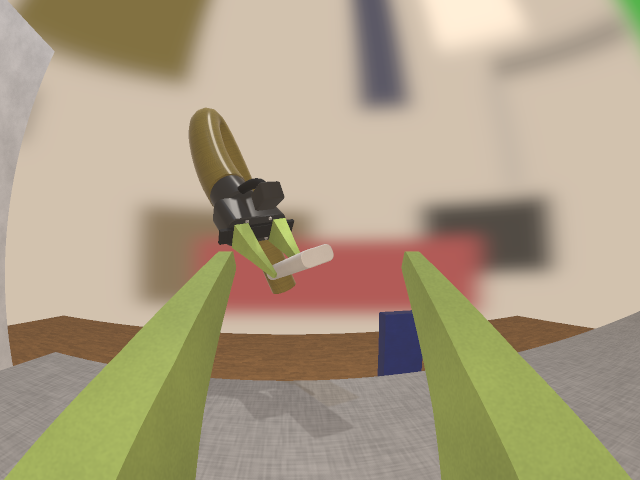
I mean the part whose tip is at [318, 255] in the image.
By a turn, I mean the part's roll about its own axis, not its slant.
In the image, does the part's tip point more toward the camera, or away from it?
Toward
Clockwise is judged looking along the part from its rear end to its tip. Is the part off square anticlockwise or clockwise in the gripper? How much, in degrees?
4.4 degrees clockwise
